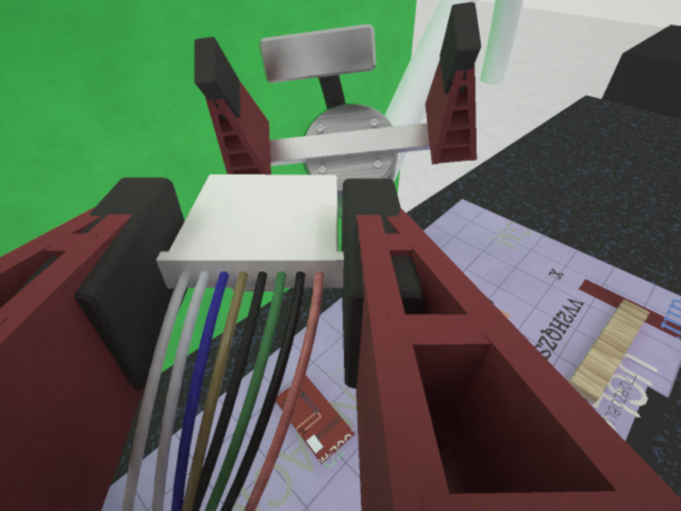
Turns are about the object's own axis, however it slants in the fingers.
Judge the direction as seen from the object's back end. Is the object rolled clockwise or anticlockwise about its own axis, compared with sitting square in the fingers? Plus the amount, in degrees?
0 deg
